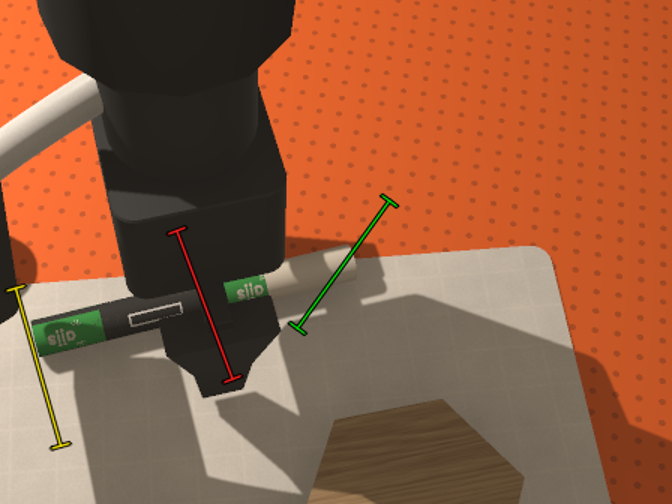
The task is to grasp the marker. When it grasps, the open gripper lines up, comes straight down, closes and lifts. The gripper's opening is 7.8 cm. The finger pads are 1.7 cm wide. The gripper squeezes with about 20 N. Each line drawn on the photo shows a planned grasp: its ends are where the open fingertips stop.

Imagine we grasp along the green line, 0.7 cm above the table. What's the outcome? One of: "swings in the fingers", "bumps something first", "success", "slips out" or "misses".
slips out
